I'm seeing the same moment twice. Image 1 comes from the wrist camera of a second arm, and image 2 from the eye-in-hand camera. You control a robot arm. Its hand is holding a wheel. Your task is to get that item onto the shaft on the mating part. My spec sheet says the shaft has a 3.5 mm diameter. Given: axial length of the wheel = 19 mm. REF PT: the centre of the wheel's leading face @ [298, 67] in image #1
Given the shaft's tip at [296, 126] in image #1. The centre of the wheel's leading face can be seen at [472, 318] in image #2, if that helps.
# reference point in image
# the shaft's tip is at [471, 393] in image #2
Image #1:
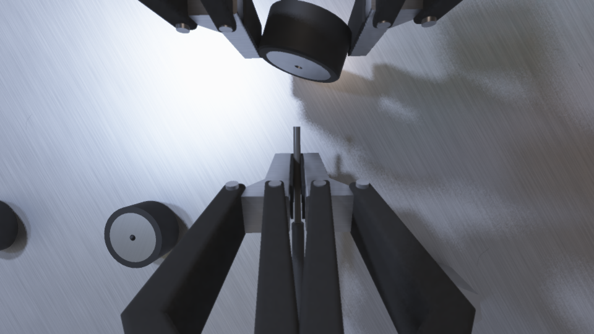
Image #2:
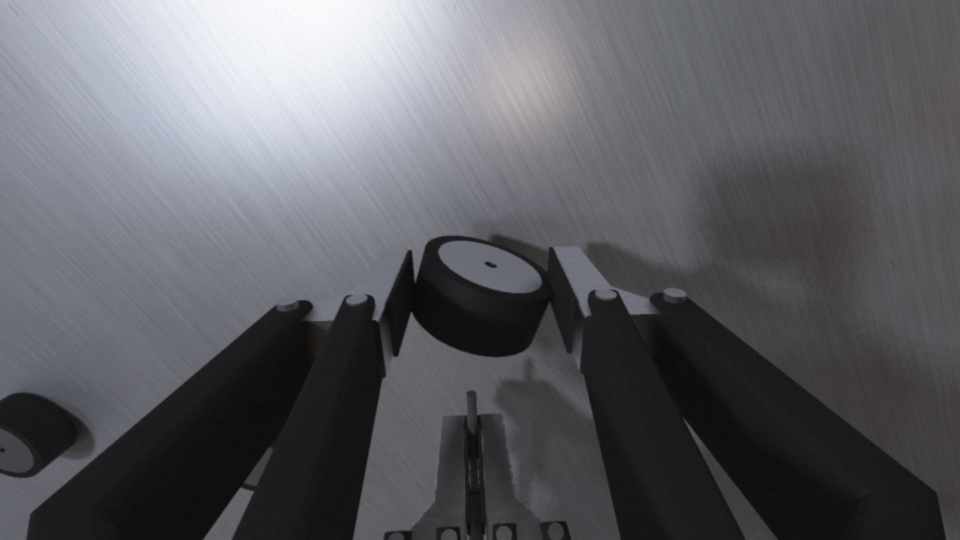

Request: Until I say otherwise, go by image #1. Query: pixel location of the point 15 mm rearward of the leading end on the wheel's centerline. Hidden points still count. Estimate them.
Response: [308, 35]

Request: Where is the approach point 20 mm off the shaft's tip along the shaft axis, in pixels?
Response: [296, 83]

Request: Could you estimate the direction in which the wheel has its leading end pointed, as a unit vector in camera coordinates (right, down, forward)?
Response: [-0.30, 0.95, 0.10]

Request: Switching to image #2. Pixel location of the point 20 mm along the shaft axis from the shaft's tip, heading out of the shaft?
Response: [469, 344]

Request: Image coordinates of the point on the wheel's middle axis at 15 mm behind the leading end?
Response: [486, 276]

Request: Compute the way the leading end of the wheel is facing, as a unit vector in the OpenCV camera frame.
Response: [-0.30, 0.87, 0.40]

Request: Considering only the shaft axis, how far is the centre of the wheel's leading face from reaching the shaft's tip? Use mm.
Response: 28.1 mm

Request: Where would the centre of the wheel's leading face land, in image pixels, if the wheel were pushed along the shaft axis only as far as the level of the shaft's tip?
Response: [474, 388]

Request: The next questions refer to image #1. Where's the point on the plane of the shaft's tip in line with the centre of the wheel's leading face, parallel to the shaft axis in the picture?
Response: [299, 127]

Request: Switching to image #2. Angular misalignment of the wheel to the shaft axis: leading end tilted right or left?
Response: Left

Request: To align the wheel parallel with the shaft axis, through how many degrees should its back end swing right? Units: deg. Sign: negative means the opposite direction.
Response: -18.2

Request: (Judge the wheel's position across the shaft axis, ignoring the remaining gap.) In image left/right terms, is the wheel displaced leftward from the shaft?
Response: No

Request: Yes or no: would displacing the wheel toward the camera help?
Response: Yes

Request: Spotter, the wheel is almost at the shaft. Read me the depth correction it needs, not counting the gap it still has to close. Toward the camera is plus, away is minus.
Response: +2.7 mm

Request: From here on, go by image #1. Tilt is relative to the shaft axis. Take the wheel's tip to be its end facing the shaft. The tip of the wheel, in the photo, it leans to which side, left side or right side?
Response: left

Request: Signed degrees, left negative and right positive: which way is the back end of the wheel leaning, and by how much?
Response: +18.2°

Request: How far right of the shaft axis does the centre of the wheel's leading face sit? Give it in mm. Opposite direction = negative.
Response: 1.2

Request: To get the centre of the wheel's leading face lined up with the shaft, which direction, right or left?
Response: Left
